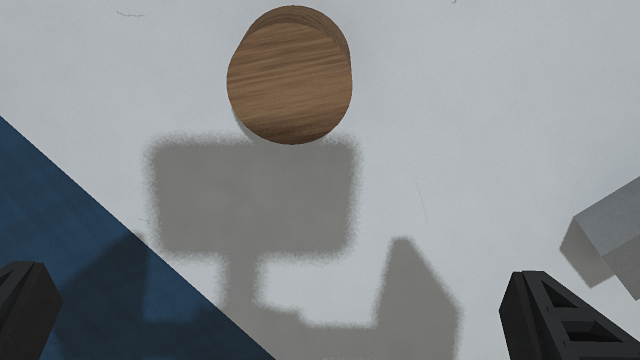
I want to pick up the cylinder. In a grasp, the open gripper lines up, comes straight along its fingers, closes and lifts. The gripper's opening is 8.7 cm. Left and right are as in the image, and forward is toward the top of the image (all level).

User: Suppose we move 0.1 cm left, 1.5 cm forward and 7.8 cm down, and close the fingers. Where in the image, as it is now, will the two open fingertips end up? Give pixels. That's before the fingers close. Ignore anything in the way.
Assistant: [153, 82] and [441, 85]

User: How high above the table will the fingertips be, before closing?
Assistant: 0.9 cm

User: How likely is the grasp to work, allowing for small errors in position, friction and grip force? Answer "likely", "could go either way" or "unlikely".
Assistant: likely

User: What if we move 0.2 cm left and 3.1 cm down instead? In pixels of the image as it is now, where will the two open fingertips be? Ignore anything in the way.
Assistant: [102, 201] and [463, 208]
